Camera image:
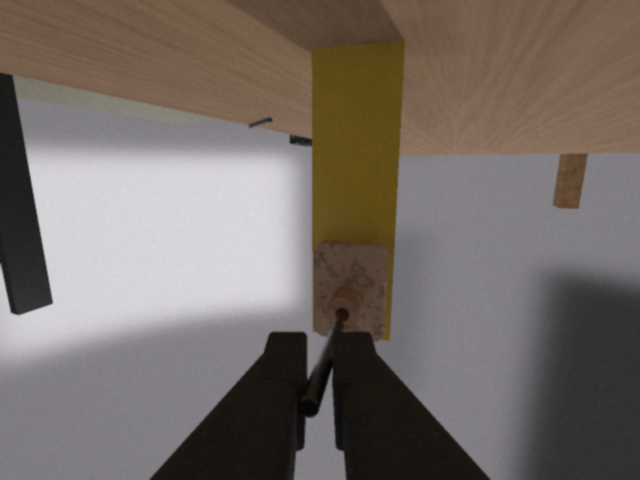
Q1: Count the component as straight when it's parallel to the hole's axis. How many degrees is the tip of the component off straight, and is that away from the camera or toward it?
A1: 12.3°, away from the camera

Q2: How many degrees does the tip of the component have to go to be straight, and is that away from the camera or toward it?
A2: 12.3°, toward the camera
